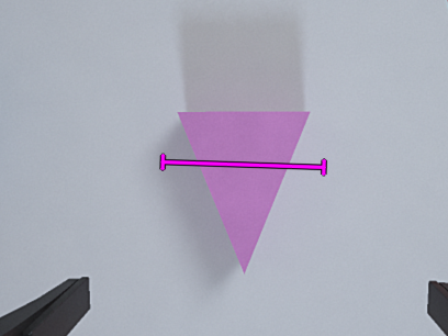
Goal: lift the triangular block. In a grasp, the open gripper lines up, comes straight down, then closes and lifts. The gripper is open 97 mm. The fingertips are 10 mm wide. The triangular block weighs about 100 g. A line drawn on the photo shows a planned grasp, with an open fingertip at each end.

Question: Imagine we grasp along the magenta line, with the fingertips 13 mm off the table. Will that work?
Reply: Yes.
